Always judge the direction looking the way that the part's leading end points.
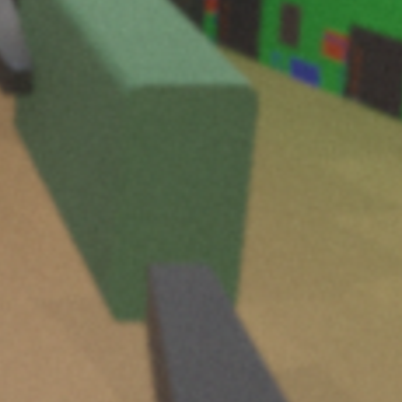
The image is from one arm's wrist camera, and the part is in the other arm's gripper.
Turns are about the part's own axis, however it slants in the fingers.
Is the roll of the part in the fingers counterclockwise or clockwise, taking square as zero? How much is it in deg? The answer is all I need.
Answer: counterclockwise, 1.3°

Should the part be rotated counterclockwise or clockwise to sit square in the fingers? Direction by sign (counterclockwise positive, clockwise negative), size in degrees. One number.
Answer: -1.3
